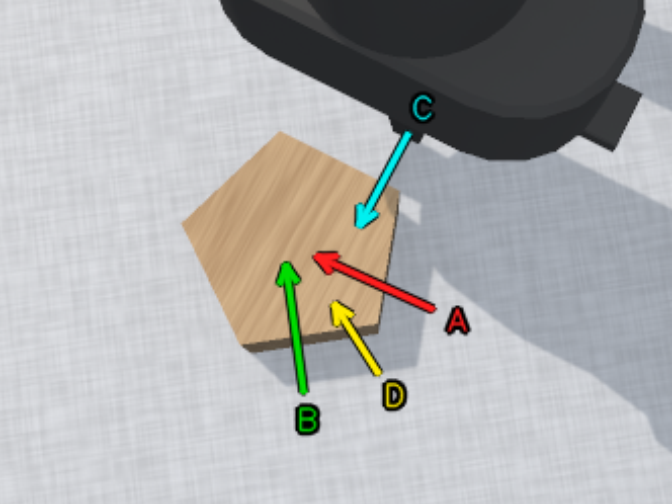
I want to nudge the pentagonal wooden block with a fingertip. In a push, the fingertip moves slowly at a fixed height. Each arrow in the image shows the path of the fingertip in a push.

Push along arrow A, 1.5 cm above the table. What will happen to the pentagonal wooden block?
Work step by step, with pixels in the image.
The push goes from (431, 308) to (318, 257).
In the image, it goes mostly left.
The center of mass is at (299, 249).
The push's line passes through the center of mass.
Pushing left, through the center of mass, slides it with almost no turn.
Answer: It slides along with almost no turn.
